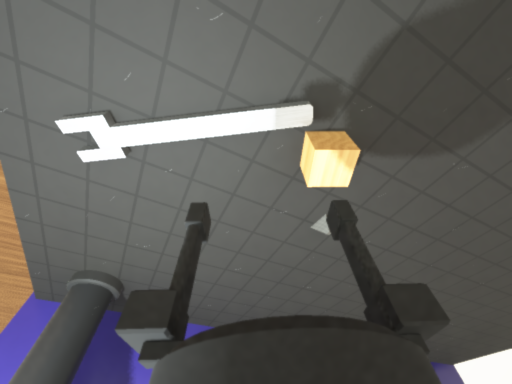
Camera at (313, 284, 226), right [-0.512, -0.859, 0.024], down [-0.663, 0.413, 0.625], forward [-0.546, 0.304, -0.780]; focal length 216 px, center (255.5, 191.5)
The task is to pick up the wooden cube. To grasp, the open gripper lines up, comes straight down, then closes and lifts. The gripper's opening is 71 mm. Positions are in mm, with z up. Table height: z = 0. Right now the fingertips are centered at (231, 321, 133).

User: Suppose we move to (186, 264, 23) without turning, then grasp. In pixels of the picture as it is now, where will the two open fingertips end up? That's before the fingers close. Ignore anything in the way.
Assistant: (296, 143) and (365, 142)

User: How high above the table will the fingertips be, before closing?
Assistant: 23 mm

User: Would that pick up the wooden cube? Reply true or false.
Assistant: true

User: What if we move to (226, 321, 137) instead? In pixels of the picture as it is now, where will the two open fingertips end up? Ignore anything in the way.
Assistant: (213, 223) and (332, 220)

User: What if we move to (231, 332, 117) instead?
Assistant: (200, 202) and (306, 200)
